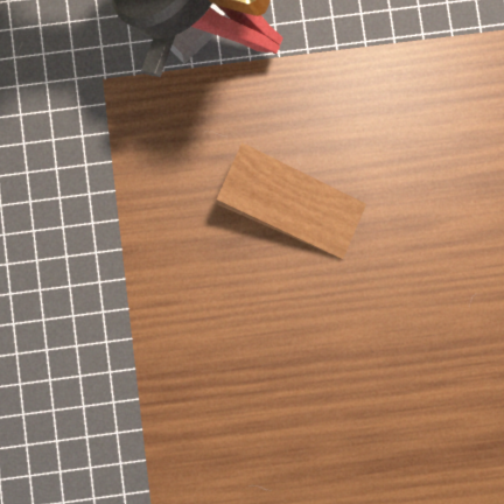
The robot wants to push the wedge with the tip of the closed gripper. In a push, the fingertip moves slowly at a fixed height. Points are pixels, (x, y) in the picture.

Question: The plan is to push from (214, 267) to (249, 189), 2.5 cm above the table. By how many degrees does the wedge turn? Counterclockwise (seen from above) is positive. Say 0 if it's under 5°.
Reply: -20
